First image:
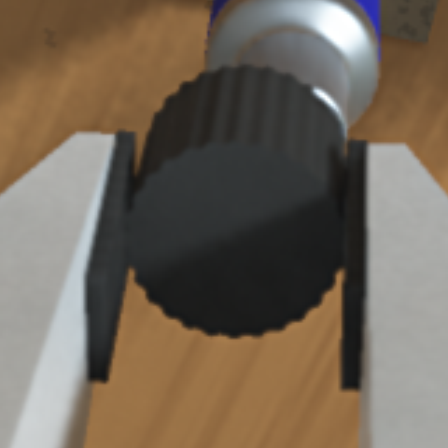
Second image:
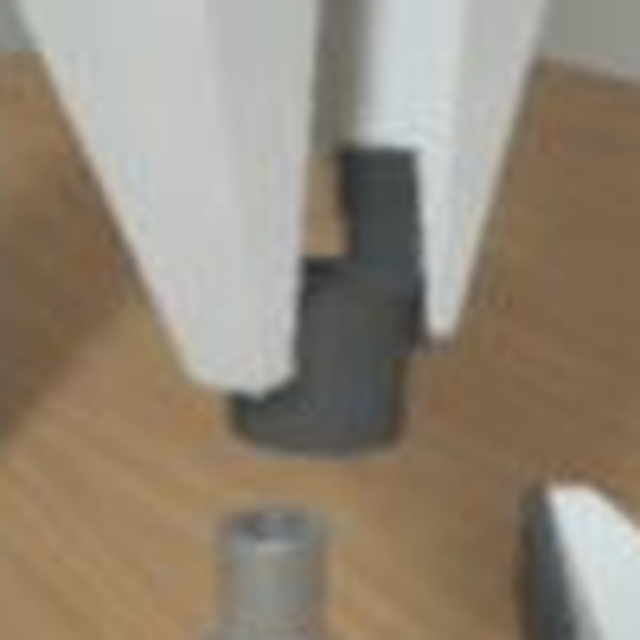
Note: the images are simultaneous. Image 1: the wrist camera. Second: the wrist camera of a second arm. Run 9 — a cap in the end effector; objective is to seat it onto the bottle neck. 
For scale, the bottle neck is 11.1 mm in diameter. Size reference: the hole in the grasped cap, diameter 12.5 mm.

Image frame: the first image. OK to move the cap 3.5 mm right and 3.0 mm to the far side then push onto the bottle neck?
No. Swing the cap's tail end 2.3 degrees to the far side, pivoting on its leading end. Then make that move, and slide it straight on.
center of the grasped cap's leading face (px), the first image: (246,157)
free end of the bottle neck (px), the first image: (286,137)
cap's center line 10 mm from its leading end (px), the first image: (239,210)
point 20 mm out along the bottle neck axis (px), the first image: (278,248)
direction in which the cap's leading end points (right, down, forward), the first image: [-0.01, -0.33, 0.94]
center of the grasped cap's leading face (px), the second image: (316,427)
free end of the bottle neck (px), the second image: (270,524)
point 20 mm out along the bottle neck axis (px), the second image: (269,332)
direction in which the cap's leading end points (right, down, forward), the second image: [-0.03, 0.97, 0.25]
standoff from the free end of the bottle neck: 10.2 mm
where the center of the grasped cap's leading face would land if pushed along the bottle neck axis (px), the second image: (316,524)
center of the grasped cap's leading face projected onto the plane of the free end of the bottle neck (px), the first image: (251,105)
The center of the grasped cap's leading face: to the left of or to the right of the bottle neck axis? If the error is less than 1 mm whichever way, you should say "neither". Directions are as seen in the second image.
right
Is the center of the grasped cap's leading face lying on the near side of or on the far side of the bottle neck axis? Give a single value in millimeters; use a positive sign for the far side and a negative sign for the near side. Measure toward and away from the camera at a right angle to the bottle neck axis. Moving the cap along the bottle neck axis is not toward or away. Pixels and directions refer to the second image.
+0.2
